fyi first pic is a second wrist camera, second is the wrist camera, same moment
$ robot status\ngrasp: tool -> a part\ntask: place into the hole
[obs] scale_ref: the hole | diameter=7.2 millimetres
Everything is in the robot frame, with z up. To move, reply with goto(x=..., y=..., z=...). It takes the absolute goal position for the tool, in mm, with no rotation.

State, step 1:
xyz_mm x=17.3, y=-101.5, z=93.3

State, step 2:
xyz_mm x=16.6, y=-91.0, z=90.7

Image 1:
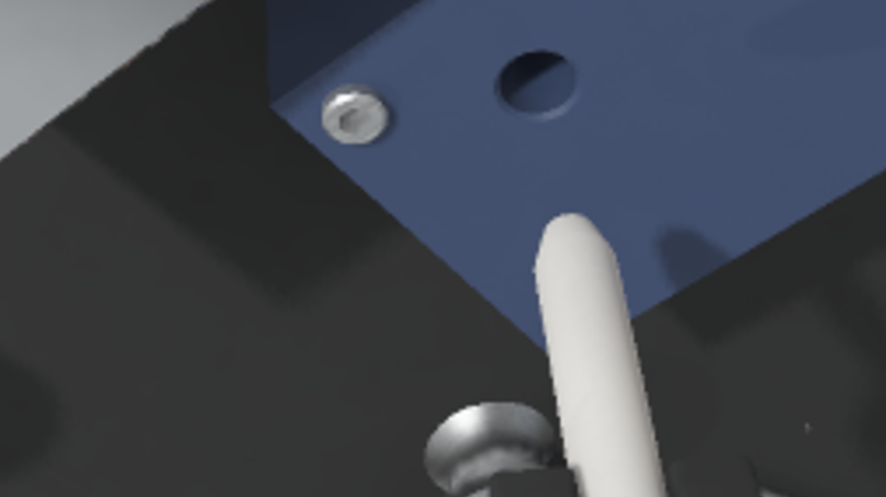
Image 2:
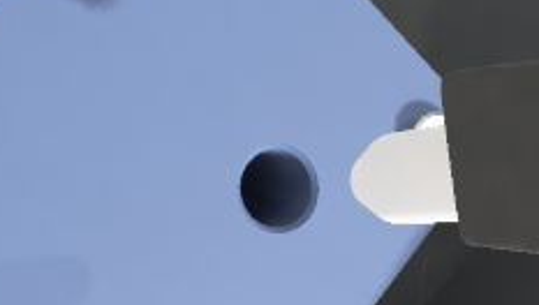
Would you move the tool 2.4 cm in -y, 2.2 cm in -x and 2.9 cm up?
goto(x=-5.4, y=-115.0, z=119.7)

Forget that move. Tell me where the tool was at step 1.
x=17.3, y=-101.5, z=93.3

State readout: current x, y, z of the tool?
x=16.6, y=-91.0, z=90.7
